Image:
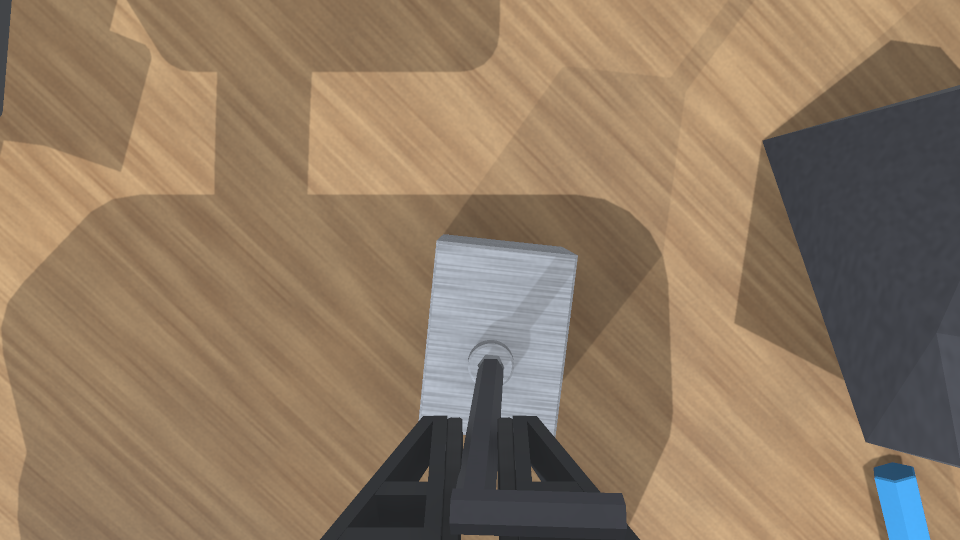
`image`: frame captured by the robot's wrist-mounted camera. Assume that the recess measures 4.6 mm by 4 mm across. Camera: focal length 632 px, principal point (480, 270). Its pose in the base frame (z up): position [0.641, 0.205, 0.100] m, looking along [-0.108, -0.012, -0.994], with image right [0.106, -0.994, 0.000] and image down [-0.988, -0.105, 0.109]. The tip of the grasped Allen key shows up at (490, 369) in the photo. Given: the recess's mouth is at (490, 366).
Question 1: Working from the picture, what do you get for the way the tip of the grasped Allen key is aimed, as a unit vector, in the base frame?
[0.08, -0.05, -1.00]

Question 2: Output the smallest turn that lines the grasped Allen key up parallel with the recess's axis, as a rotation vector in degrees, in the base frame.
[3, 5, 0]

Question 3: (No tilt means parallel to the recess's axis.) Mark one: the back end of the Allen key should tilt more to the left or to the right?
right

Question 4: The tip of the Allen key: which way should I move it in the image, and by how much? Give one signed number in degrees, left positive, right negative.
4°

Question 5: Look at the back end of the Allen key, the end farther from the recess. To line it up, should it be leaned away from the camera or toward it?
Toward it

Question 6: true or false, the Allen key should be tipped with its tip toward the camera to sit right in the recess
false

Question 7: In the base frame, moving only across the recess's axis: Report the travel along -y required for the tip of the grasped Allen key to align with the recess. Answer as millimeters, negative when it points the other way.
0
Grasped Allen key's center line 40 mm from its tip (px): (474, 499)
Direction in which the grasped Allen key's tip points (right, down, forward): [0.06, -0.18, 0.98]
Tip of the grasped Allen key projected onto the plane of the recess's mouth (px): (490, 367)

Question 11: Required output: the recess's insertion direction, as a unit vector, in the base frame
[0.00, 0.00, -1.00]
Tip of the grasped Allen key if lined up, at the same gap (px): (491, 368)

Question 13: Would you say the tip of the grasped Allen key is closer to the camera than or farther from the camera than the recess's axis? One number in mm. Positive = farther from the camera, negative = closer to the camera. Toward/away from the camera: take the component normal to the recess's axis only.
0
